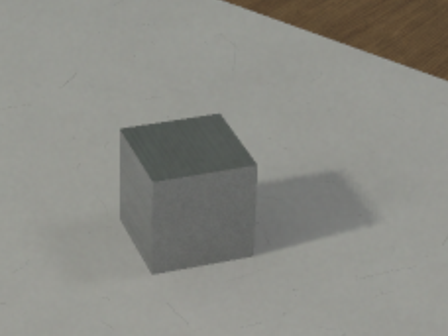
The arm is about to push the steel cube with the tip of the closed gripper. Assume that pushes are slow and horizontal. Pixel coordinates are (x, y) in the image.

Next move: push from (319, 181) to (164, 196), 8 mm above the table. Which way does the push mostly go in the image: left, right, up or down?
left

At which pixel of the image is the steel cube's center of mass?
(186, 192)

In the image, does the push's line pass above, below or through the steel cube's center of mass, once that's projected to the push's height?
Above it

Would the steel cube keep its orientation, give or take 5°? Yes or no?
No
